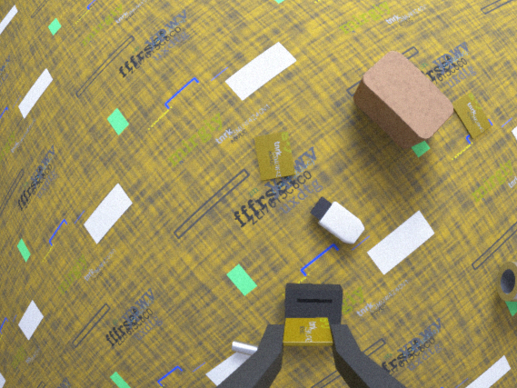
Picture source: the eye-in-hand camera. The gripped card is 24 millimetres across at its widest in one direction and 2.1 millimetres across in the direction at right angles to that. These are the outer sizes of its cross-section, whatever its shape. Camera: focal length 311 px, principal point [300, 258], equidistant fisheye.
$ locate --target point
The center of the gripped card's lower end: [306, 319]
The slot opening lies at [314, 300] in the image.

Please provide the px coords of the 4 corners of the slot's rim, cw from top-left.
[296, 298], [332, 299], [331, 303], [296, 302]
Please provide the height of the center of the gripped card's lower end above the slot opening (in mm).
35.4 mm
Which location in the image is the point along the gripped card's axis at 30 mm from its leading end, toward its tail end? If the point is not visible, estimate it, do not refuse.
[307, 342]
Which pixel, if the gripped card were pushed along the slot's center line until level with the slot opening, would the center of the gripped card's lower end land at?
[305, 300]
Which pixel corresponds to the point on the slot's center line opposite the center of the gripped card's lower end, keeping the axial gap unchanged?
[316, 319]
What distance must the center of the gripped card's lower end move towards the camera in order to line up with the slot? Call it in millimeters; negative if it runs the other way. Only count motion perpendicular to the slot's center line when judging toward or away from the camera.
-0.8
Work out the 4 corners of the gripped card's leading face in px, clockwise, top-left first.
[285, 317], [327, 317], [327, 320], [285, 321]
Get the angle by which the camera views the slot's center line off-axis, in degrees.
18°
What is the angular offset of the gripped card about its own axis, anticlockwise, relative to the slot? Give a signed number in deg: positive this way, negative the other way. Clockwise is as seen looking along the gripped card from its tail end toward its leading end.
2
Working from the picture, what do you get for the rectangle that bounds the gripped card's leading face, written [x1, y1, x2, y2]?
[285, 317, 327, 321]
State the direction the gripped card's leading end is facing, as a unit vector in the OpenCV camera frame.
[0.00, -0.19, 0.98]
